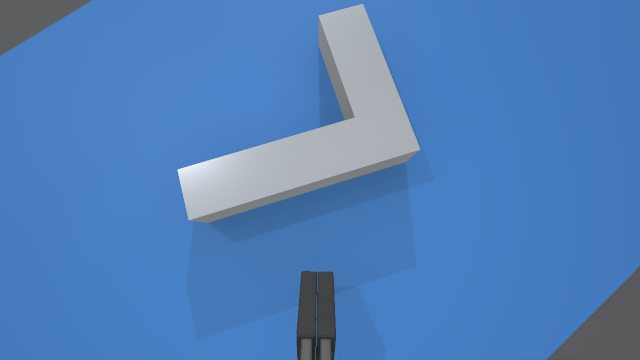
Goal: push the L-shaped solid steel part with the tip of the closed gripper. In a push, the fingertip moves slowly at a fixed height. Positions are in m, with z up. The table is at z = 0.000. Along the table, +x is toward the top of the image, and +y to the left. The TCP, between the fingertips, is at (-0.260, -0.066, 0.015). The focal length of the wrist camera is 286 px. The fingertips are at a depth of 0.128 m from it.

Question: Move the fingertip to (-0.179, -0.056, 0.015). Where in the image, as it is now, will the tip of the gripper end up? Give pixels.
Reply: (297, 113)

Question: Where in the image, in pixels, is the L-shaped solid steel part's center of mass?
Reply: (321, 131)

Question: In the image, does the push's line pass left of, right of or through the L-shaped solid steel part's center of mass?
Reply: Left of it

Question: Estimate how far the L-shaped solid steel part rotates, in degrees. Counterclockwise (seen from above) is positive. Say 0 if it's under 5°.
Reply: -26
